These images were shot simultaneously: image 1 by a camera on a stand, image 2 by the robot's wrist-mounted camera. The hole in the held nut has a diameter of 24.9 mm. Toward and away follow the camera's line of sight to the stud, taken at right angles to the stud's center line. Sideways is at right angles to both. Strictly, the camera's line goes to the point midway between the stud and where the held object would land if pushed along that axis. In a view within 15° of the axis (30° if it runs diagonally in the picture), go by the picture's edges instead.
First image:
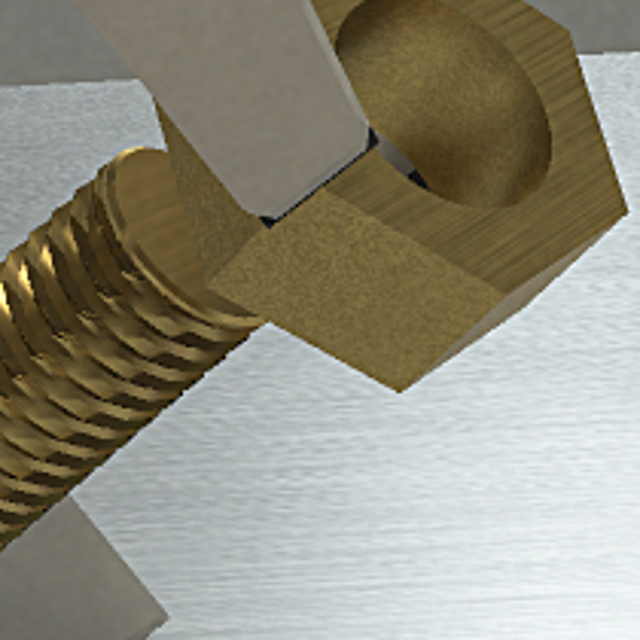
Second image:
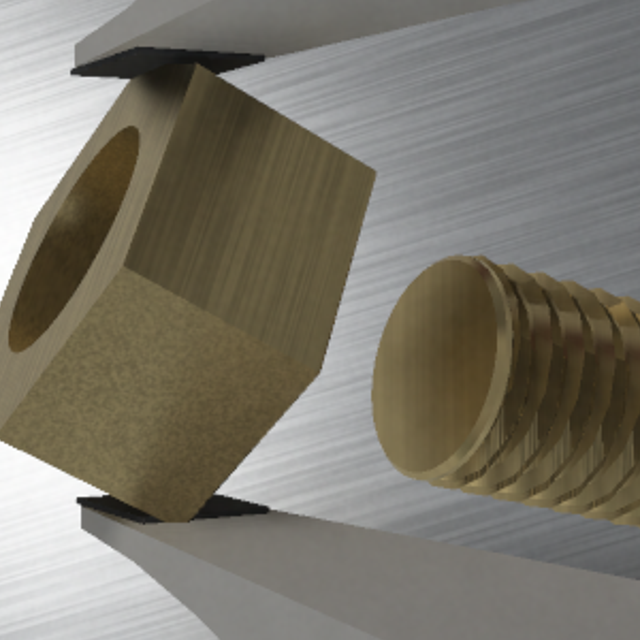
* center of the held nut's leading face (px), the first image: (341, 206)
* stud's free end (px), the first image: (199, 232)
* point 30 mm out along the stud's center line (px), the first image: (387, 64)
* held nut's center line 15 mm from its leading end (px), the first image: (417, 129)
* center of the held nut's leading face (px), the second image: (245, 332)
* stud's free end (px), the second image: (430, 365)
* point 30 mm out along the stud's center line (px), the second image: (161, 300)
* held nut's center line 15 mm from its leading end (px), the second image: (119, 264)
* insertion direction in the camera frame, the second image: [0.90, 0.21, 0.39]
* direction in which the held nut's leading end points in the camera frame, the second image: [0.84, 0.45, 0.29]
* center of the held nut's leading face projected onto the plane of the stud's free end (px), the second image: (386, 366)
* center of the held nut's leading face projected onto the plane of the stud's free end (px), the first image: (236, 298)
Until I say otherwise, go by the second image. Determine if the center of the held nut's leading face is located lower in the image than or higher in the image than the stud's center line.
lower
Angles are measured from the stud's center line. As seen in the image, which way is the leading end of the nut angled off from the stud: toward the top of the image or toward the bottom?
bottom
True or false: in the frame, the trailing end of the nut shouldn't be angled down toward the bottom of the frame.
False
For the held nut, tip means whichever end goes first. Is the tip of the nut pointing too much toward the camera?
Yes
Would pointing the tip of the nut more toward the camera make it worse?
Yes
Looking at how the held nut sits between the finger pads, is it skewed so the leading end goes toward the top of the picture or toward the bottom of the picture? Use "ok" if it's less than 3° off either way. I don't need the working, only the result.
down
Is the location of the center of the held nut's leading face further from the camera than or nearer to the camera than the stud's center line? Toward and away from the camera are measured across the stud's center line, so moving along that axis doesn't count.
further
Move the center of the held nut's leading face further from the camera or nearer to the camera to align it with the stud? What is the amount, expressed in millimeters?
8.3 mm nearer
